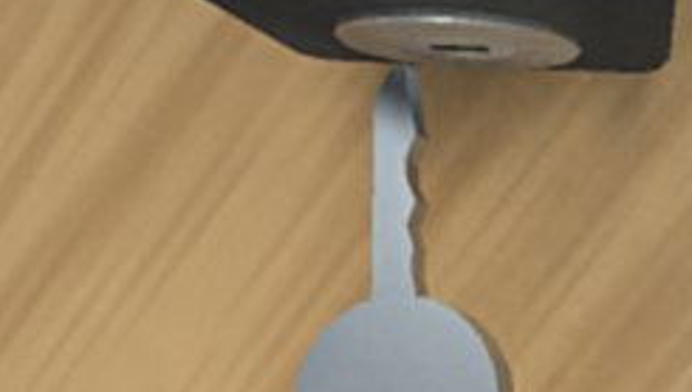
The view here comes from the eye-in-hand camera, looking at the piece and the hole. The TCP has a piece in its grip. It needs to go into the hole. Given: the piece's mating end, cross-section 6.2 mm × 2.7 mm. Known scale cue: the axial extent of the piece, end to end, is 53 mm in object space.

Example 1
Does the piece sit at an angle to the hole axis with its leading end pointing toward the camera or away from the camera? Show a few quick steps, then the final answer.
If it were straight, the piece would be seen about 81° from end-on
It's seen about 67° from end-on
Its tail end leans 81 - 67 = 14° toward the camera, so its leading end points away from the camera
Answer: away
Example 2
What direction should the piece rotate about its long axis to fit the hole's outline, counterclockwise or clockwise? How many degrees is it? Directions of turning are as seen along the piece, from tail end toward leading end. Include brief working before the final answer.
Across its leading end, its midline runs from [398, 72] to [412, 69]
Matched to the hole, that would run from [397, 71] to [414, 71]
So it's rolled about 22° counterclockwise
Answer: clockwise, 22°
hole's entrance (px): [459, 47]
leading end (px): [405, 71]
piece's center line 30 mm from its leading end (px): [401, 334]
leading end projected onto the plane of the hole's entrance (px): [405, 45]
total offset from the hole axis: 6.1 mm
